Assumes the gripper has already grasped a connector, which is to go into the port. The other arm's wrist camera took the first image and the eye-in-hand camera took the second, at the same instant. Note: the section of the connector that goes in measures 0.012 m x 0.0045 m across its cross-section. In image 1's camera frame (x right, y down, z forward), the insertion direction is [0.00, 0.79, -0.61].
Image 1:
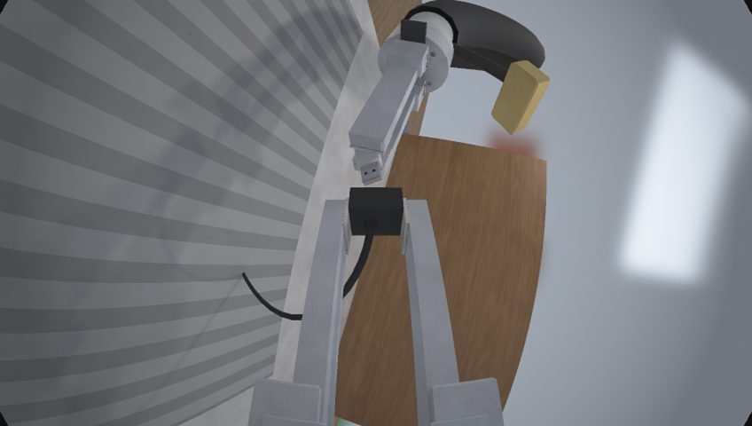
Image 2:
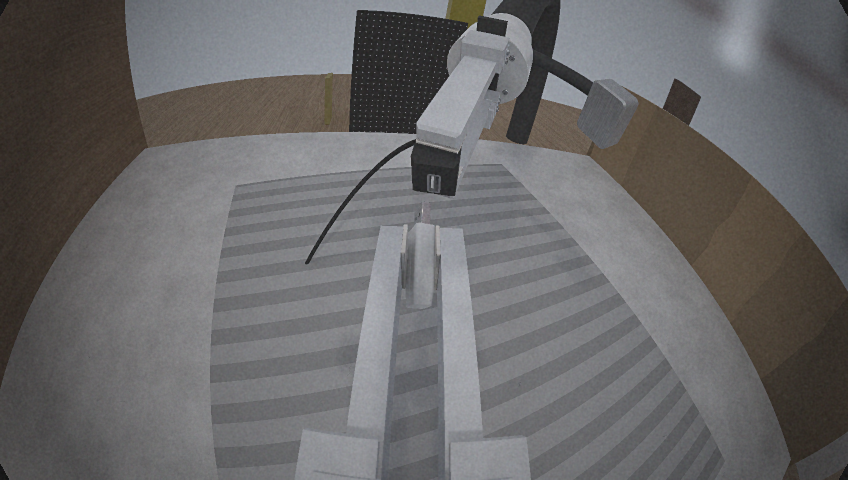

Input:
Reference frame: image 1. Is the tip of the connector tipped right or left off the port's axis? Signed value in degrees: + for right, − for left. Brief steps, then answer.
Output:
Tip at [372, 181]
20 mm back along its center line: [368, 156]
If it were straight, that would be at [372, 159]
The difference has a component of 4.7 px left
At about 1.52 px/mm, that's 4.7 / 1.52 = 3.1 mm
Its back end leans asin(3.1 / 20) = 9° that way, so its tip points right
Answer: 9

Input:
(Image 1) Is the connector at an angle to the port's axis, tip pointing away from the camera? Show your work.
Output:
Tip at [372, 181]
20 mm back along its center line: [368, 156]
If it were straight, that would be at [372, 159]
The difference has a component of 3.4 px towards the camera
At about 1.15 px/mm, that's 3.4 / 1.15 = 3.0 mm
Its back end leans asin(3.0 / 20) = 9° that way, so its tip points away from the camera
Answer: yes

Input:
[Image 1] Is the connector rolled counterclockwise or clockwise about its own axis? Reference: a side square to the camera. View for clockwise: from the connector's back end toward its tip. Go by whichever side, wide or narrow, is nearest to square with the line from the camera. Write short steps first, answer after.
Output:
Across its tip, its midline runs from [363, 184] to [381, 178]
Square to the camera, that would run from [362, 182] to [382, 179]
So it's rolled about 15° clockwise
Answer: clockwise

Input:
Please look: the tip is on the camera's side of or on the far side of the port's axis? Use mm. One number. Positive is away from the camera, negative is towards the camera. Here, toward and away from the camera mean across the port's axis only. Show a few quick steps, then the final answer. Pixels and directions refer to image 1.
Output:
Image 1: tip at [372, 181], port at [371, 198]
Image 2: tip at [422, 207], port at [433, 183]
Let g be the gap along the axis, d the offset away from image 1's camera, and s the offset to the right in image 1
s ≈ 0.7 mm
In image 1 it looks 10.8 mm out along the axis: 0.76 g - 0.65 d = 10.8
In image 2 it looks -3.0 mm across the axis (right is positive): -0.99 d - 0.14 s = -3.0
Solving: g = 16.7 mm, d = 2.9 mm
Answer: 2.9

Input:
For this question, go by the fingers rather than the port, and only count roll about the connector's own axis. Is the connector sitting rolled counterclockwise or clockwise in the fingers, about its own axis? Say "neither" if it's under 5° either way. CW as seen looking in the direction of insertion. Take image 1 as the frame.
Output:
clockwise

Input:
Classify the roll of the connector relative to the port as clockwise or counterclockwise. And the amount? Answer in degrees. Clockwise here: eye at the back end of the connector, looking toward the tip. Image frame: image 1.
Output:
clockwise, 21°

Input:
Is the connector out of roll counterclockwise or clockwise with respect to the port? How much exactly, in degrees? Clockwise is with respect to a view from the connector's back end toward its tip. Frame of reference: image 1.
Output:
clockwise, 21°
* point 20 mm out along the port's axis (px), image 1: [371, 173]
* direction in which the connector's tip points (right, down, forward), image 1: [0.15, 0.87, -0.47]
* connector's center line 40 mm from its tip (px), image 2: [419, 286]
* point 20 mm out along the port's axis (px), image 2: [427, 214]
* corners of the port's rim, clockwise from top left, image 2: [429, 175], [438, 176], [438, 191], [429, 190]
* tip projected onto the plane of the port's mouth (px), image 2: [428, 182]
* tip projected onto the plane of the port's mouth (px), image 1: [372, 202]

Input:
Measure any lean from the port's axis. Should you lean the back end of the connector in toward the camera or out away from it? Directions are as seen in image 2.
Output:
toward

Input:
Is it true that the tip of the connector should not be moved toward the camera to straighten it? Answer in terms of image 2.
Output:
Yes

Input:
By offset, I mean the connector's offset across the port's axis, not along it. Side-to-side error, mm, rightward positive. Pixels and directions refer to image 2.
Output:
-3.0 mm

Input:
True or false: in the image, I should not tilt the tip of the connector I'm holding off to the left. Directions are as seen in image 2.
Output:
True
